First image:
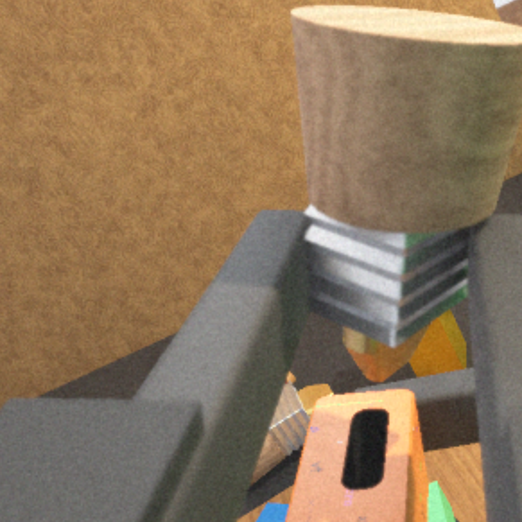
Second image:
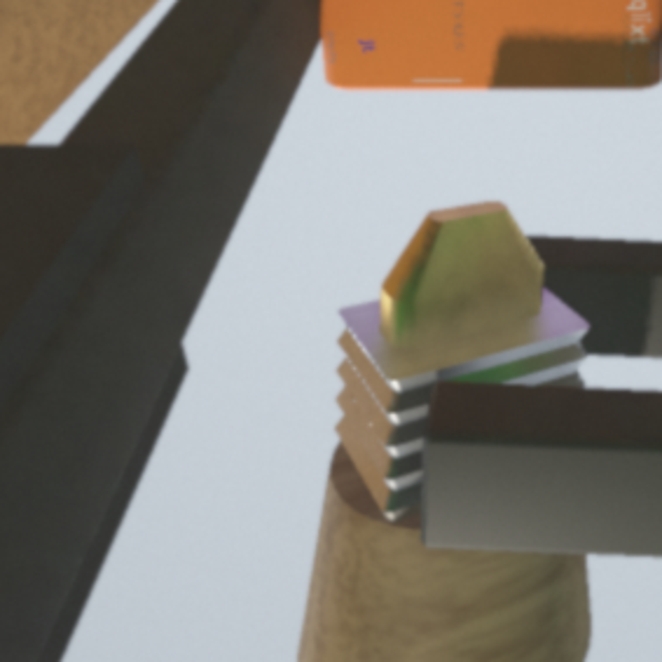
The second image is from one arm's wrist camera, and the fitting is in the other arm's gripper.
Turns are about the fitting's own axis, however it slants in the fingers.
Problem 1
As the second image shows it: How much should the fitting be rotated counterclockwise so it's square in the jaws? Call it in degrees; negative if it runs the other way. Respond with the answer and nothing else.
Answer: -31
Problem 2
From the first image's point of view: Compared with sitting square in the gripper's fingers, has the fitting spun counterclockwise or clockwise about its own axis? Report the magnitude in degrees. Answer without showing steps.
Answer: 31 degrees clockwise
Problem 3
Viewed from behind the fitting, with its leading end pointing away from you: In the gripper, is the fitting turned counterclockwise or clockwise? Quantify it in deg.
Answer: 31 degrees clockwise
